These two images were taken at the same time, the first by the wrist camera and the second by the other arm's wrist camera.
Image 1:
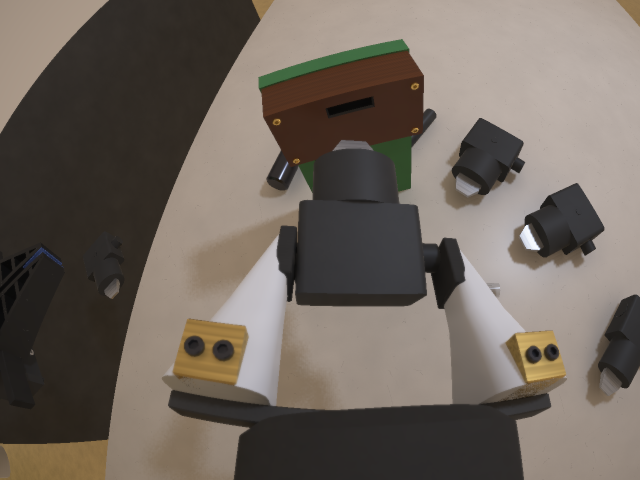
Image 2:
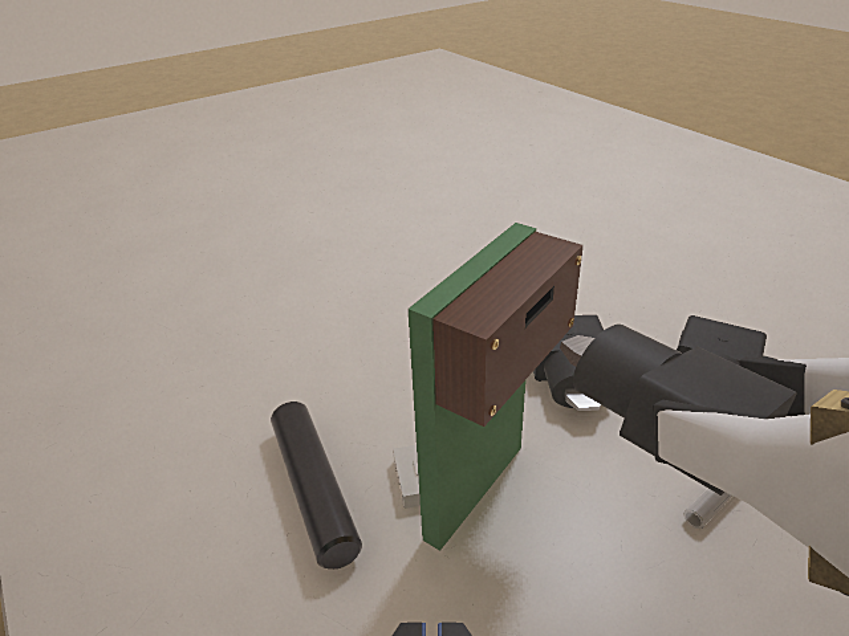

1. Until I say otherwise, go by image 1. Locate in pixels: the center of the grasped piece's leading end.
(353, 142)
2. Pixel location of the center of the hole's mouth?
(350, 107)
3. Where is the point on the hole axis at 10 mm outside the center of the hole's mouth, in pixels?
(354, 119)
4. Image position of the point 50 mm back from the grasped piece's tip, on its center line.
(357, 230)
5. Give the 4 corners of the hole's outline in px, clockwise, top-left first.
(327, 109), (371, 97), (372, 105), (329, 116)
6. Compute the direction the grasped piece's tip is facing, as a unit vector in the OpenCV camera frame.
[0.02, -0.93, 0.38]
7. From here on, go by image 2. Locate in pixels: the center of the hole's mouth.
(539, 306)
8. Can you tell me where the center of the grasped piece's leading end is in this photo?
(569, 341)
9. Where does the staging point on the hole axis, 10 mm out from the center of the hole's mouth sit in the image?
(561, 314)
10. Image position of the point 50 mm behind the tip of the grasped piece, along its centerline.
(677, 398)
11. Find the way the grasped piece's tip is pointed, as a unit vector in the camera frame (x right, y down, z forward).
[-0.69, -0.41, 0.60]
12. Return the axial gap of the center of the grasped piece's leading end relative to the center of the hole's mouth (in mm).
16.5 mm
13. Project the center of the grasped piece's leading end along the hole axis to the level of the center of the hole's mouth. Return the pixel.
(534, 328)
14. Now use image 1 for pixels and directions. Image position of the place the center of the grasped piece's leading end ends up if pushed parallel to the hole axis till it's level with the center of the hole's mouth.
(346, 121)
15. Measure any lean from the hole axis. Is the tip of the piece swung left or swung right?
It's swung right.
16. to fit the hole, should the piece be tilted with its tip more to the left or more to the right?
left
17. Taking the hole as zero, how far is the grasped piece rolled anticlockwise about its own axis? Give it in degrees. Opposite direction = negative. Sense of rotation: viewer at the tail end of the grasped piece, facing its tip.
-16
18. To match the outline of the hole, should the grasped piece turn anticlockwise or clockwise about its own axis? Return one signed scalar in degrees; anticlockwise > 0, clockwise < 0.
16
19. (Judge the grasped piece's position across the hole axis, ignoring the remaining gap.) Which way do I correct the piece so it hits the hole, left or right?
right
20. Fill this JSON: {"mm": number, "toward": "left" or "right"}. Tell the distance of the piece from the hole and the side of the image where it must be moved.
{"mm": 4.3, "toward": "right"}
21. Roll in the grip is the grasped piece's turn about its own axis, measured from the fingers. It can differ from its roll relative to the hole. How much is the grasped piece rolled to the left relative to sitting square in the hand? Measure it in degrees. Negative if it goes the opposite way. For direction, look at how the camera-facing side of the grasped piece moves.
0
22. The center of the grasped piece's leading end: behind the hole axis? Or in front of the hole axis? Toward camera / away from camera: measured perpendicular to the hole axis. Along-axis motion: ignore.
Behind
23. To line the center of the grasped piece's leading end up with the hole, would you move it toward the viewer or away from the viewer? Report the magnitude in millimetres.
Toward, 9.4 mm
